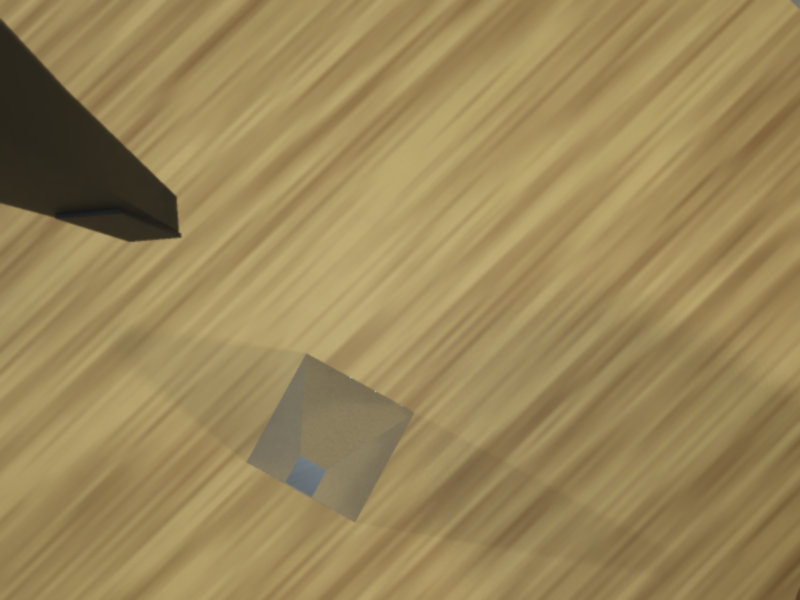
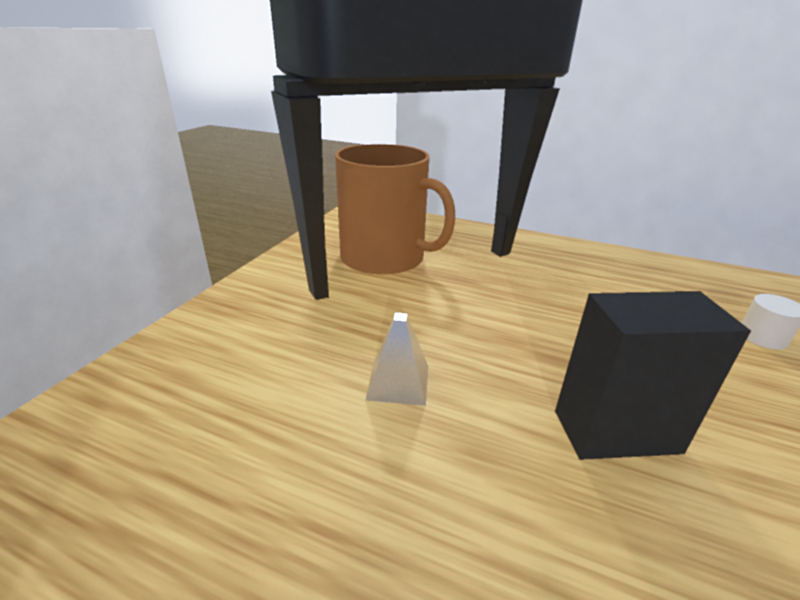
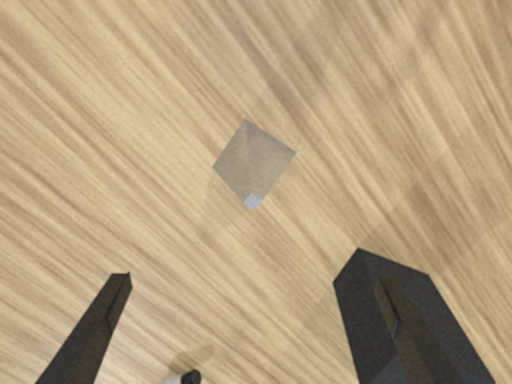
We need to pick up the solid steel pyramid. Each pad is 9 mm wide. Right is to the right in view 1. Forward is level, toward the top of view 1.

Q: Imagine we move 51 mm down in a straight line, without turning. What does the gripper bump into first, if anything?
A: Nothing
